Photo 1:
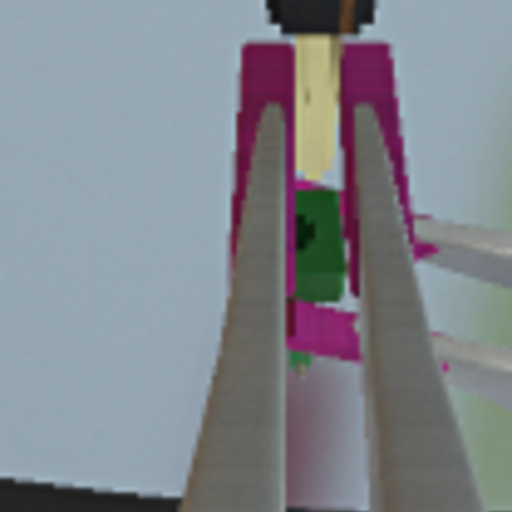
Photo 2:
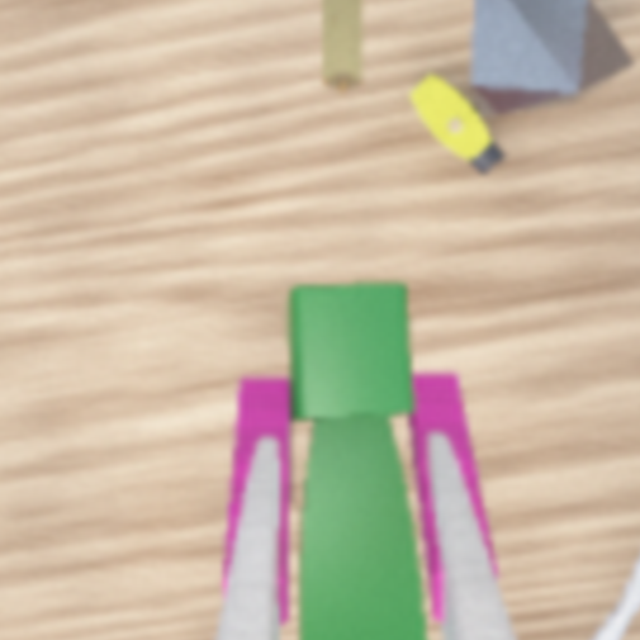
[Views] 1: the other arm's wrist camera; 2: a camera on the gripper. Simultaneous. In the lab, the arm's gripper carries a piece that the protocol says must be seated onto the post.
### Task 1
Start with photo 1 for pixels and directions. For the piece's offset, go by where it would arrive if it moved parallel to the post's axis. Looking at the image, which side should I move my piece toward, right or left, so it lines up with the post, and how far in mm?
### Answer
Right, 2.5 mm
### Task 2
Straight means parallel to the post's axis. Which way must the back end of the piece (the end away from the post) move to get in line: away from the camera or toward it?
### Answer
Toward it
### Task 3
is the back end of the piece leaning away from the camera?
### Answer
yes
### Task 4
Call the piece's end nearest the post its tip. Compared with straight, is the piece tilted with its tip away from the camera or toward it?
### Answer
It's tilted with its tip toward the camera.
